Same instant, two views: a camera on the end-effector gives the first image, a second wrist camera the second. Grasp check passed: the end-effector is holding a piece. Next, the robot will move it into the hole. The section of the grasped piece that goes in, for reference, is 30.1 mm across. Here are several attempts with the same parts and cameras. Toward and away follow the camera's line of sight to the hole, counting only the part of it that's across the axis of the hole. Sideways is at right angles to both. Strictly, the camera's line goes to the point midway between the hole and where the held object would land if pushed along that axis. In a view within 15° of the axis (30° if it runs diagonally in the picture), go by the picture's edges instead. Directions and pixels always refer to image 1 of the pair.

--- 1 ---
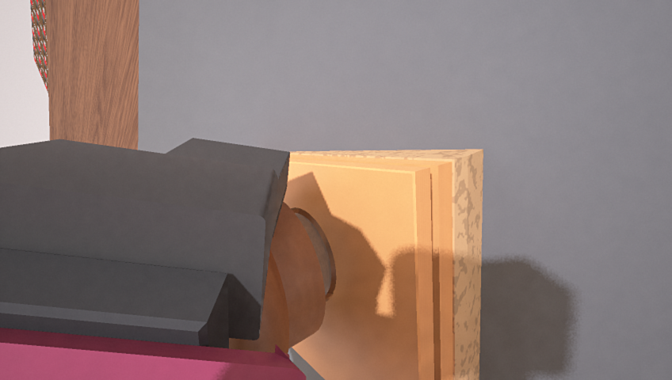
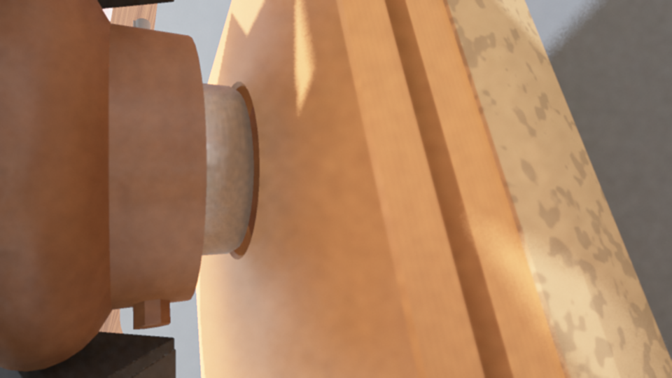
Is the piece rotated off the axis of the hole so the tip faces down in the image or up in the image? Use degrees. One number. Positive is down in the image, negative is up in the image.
0
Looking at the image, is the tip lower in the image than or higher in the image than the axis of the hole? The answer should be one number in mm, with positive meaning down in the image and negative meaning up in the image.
0.0
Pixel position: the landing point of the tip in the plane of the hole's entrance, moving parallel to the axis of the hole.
[305, 254]

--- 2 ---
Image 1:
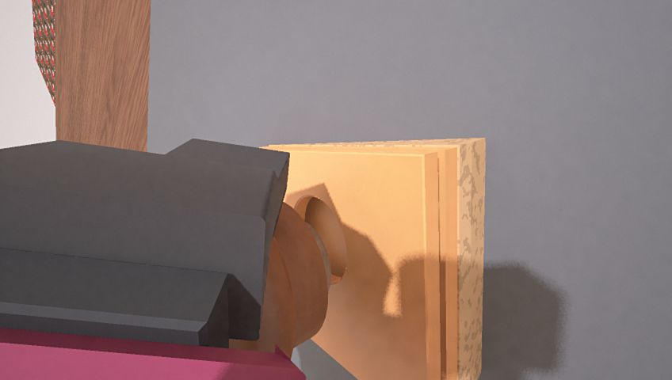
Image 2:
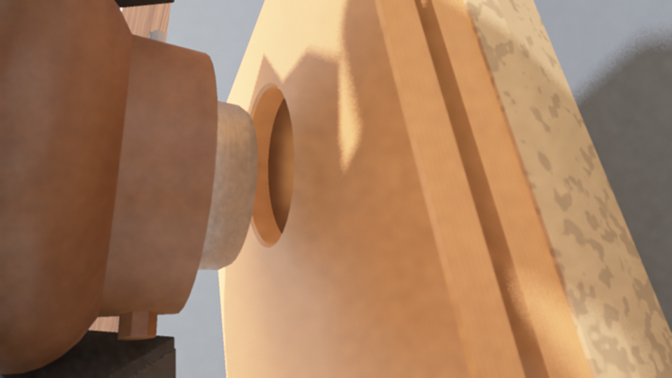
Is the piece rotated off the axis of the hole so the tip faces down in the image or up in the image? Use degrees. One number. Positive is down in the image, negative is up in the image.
2
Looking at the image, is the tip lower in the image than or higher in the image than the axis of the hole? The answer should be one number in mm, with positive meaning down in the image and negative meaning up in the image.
4.8
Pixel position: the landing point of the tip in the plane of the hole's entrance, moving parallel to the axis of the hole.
[319, 253]

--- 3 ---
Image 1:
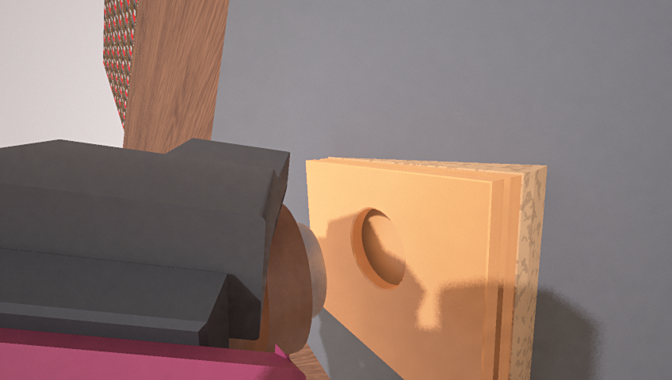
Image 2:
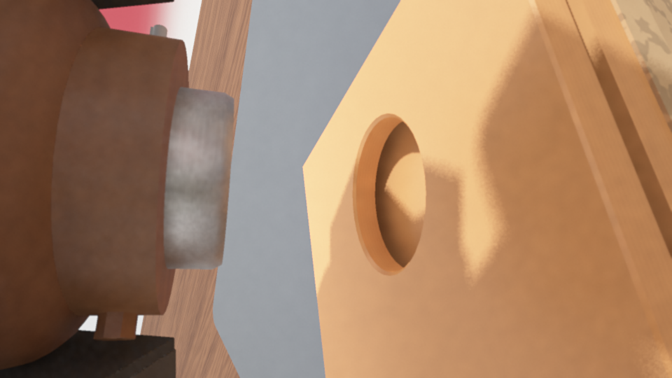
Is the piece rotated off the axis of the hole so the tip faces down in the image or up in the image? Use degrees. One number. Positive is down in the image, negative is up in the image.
6
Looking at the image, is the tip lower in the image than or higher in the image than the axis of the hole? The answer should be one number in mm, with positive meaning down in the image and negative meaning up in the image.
-0.7
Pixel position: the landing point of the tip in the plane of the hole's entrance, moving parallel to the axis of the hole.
[378, 245]
